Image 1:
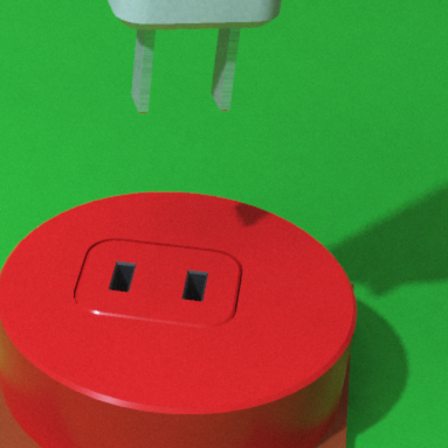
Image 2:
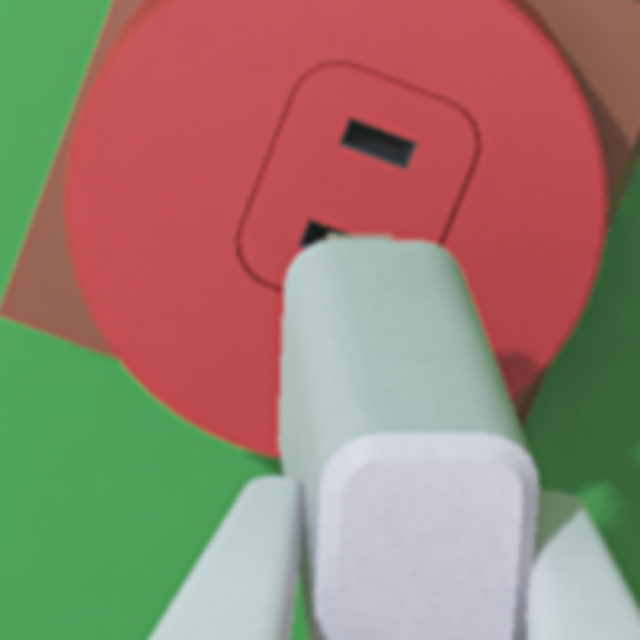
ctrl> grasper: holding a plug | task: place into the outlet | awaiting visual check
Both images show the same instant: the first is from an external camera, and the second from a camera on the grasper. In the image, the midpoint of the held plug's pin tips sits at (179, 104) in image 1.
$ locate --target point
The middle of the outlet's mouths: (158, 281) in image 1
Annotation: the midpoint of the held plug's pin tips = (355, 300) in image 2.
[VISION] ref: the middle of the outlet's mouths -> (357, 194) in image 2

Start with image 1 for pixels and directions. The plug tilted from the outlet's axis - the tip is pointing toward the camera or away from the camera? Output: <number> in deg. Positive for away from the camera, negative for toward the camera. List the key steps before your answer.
If it were straight, the plug would be seen about 60° from end-on
It's seen about 66° from end-on
Its rear end leans 66 - 60 = 6° away from the camera, so its tip points toward the camera
So: -6

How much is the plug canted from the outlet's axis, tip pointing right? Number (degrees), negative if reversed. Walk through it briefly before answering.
Tip at (179, 104)
10 mm back along its center line: (186, 43)
If it were straight, that would be at (184, 46)
The difference has a component of 2.0 px right
At about 6.7 px/mm, that's 2.0 / 6.7 = 0.3 mm
Its rear end leans asin(0.3 / 10) = 2° that way, so its tip points left
So: -2

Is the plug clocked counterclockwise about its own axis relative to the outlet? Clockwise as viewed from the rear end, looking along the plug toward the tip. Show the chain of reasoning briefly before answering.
Across its tip, its midline runs from (134, 105) to (224, 103)
Matched to the outlet, that would run from (134, 99) to (225, 109)
So it's rolled about 19° counterclockwise
So: Yes
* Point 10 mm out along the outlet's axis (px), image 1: (161, 234)
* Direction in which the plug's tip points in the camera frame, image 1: [0.00, 0.82, 0.58]
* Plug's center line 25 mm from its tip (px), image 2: (380, 400)
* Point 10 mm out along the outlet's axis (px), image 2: (358, 219)
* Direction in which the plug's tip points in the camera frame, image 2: [-0.09, -0.32, 0.94]
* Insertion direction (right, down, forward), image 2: [-0.01, -0.27, 0.96]
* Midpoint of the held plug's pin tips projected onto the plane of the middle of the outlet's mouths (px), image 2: (353, 205)
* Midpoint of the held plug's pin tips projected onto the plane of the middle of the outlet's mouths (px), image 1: (166, 282)
